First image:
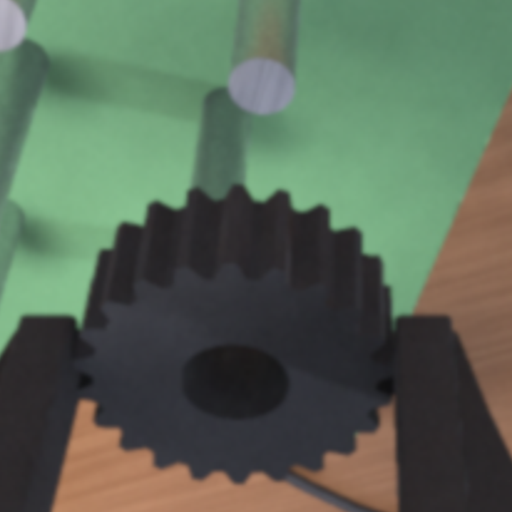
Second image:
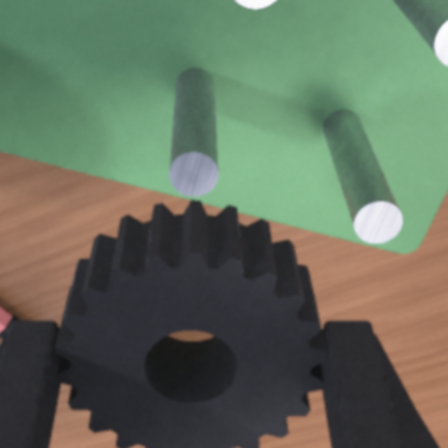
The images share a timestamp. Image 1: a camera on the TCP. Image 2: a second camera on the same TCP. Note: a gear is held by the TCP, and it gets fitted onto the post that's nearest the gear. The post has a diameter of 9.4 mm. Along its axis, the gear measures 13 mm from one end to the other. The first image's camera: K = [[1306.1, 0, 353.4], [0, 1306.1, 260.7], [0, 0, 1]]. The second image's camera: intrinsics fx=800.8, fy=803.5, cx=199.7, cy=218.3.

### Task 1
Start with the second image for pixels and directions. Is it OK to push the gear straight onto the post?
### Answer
Yes. It's lined up and straight, so push it straight on.
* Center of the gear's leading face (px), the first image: [242, 301]
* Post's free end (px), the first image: [261, 86]
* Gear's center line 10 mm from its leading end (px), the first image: [236, 363]
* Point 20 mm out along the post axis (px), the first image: [253, 173]
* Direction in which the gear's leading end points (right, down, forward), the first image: [0.00, -0.66, 0.75]
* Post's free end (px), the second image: [193, 174]
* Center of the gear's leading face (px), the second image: [191, 307]
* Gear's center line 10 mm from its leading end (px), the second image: [191, 353]
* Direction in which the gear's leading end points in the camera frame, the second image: [0.00, -0.50, 0.87]
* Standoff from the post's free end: 43 mm
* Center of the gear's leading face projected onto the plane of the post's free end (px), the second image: [194, 171]
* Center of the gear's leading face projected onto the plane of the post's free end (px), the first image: [261, 91]
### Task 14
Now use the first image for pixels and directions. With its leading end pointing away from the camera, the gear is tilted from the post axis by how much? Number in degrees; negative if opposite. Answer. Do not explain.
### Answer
0.0
